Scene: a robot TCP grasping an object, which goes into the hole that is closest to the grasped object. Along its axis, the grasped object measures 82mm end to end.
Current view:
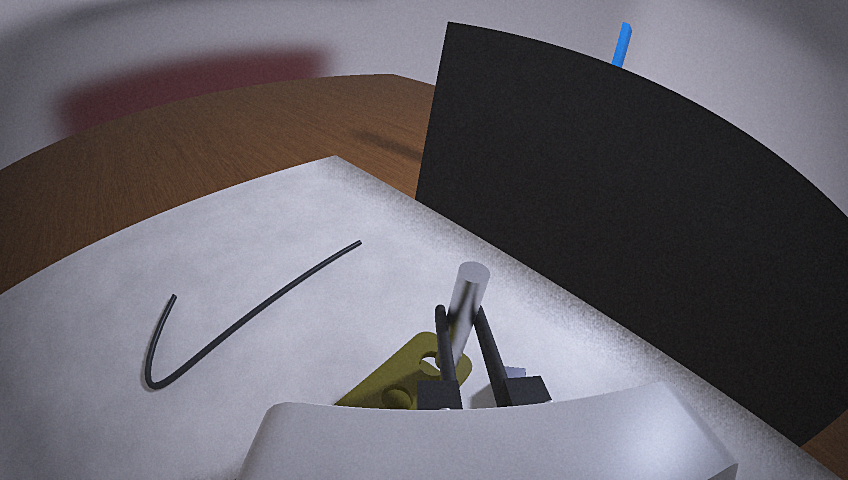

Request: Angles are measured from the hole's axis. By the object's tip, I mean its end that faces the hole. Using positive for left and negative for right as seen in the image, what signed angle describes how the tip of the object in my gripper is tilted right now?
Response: -3°
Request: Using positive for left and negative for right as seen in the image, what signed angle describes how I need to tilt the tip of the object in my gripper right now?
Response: 3°
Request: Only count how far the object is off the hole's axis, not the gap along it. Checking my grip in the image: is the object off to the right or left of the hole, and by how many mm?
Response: Right, 8 mm
